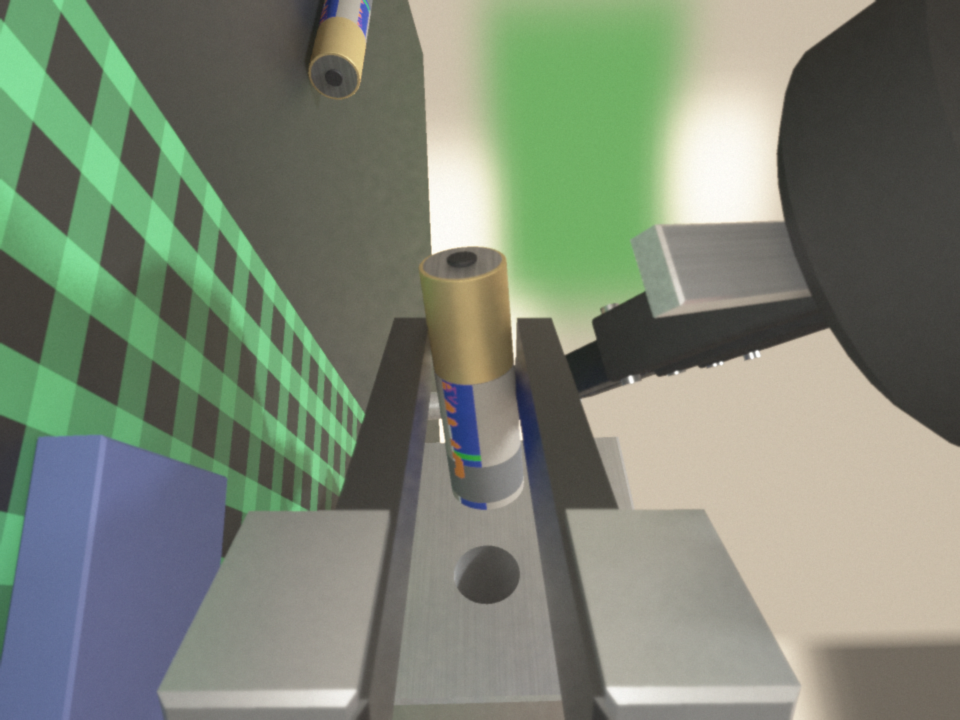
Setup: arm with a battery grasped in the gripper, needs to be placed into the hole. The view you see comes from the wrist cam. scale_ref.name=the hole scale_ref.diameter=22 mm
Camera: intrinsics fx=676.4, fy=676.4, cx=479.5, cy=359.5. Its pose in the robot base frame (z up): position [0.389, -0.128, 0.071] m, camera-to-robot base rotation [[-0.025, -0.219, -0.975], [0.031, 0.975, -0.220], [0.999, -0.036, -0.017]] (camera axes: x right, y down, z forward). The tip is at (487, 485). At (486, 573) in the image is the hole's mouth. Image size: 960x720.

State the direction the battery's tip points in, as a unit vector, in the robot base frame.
[-0.69, 0.72, 0.05]
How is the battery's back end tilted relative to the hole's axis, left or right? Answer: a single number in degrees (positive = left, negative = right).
3
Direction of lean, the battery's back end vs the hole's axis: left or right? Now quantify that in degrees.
3° left
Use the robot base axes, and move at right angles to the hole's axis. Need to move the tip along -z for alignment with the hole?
Yes
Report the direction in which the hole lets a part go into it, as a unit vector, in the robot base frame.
[-0.80, 0.60, 0.00]
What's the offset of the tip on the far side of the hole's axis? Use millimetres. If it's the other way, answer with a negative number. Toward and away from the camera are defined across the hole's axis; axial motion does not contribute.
0.8
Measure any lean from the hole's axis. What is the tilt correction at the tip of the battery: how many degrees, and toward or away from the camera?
9° away from the camera
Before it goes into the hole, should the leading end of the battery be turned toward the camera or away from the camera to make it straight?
away
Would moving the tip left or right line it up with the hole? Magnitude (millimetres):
1.7 mm left
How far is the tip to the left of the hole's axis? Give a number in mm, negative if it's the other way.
-1.7
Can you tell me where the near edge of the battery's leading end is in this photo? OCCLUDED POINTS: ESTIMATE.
(488, 510)
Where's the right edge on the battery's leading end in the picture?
(523, 482)
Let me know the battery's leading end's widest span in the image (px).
72
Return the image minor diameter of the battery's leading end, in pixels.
48
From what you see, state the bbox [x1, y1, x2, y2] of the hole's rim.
[454, 545, 519, 604]
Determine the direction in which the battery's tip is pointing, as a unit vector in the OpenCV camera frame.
[0.09, 0.85, 0.51]
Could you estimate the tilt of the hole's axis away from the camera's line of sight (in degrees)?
32
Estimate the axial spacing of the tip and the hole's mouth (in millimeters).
44.7
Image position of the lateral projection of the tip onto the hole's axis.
(481, 487)
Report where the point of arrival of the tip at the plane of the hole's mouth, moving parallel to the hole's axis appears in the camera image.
(491, 571)
